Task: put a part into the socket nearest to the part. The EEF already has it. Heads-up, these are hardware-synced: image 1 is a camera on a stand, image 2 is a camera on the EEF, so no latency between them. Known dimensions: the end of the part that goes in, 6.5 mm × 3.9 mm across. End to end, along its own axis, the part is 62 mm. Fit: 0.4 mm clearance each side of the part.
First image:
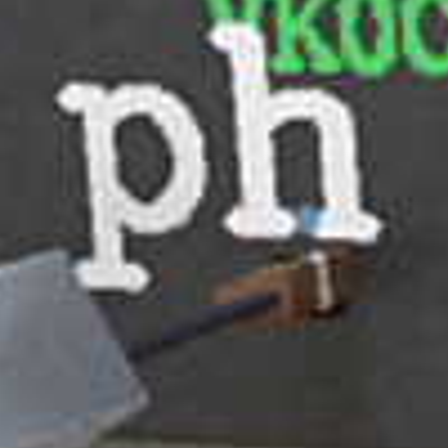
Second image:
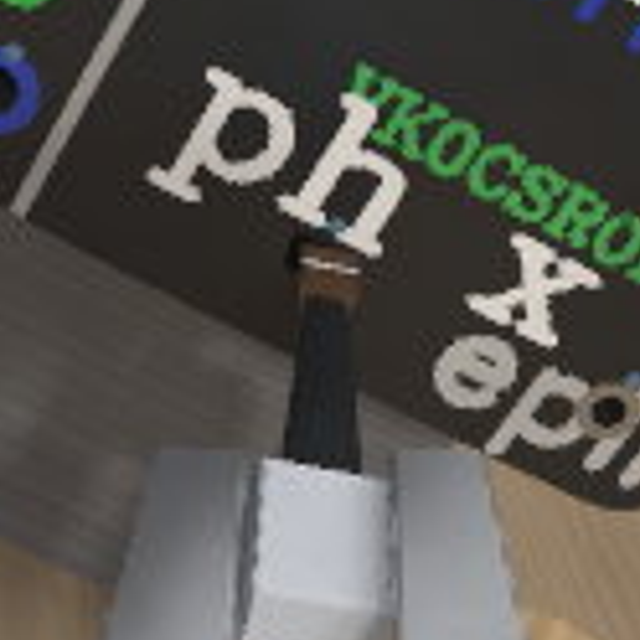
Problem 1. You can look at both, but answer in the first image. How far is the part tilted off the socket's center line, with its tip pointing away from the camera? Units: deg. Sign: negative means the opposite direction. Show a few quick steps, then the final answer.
Tip at (323, 278)
20 mm back along its center line: (171, 336)
If it were straight, that would be at (171, 336)
The difference has a component of 0.0 px farther from the camera
At about 11.76 px/mm, that's 0.0 / 11.76 = 0.0 mm
Its tail end leans asin(0.0 / 20) = 0° that way
Final answer: 0

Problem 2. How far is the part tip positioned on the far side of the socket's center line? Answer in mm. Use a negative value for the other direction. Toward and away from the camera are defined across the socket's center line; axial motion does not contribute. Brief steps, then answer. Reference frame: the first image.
The first image: tip at (323, 278), socket at (314, 287)
The second image: tip at (328, 263), socket at (314, 261)
Let g be the gap along the axis, d the offset away from the first image's camera, and s the offset downward in the first image
s ≈ -0.3 mm
In the first image it looks -0.9 mm out along the axis: 0.56 g + 0.83 d = -0.9
In the second image it looks 1.6 mm across the axis (right is positive): -0.99 d - 0.13 s = 1.6
Solving: g = 0.7 mm, d = -1.6 mm
Final answer: -1.6

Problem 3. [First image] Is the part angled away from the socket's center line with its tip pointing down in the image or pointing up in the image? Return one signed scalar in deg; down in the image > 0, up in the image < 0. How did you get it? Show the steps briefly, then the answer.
Tip at (323, 278)
20 mm back along its center line: (171, 336)
If it were straight, that would be at (171, 336)
The difference has a component of 0.0 px down in the image
At about 14.3 px/mm, that's 0.0 / 14.3 = 0.0 mm
Its tail end leans asin(0.0 / 20) = 0° that way
Final answer: 0

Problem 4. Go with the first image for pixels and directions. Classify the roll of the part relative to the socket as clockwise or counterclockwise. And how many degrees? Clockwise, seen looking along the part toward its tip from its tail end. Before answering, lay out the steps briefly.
Across its tip, its midline runs from (314, 253) to (332, 303)
Matched to the socket, that would run from (321, 252) to (325, 304)
So it's rolled about 17° counterclockwise
Final answer: Counterclockwise, 17°
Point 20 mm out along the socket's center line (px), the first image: (162, 344)
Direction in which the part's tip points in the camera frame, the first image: [0.39, -0.17, 0.90]
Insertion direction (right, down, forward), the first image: [0.39, -0.17, 0.90]
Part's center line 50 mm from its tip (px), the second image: (319, 535)
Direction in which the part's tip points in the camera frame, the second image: [0.00, -0.35, 0.94]
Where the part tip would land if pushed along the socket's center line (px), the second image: (328, 260)
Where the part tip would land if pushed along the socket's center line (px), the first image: (328, 276)
